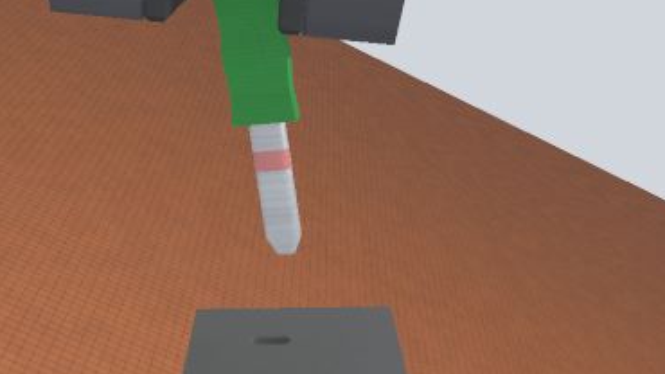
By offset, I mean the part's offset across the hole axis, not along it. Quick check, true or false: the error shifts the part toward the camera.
True
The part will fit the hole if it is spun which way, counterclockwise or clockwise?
counterclockwise
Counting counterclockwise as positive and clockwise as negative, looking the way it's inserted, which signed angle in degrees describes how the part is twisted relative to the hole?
-12.5°
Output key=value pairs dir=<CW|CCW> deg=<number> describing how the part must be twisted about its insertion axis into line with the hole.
dir=CCW deg=12.5
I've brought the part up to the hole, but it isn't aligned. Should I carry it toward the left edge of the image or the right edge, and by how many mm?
The left edge, 1.9 mm
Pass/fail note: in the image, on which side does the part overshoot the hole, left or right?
Right
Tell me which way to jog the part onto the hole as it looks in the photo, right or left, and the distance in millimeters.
Left, 1.9 millimeters
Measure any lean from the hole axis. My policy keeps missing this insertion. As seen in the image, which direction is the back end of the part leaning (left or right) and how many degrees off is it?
Left, 7.3 degrees
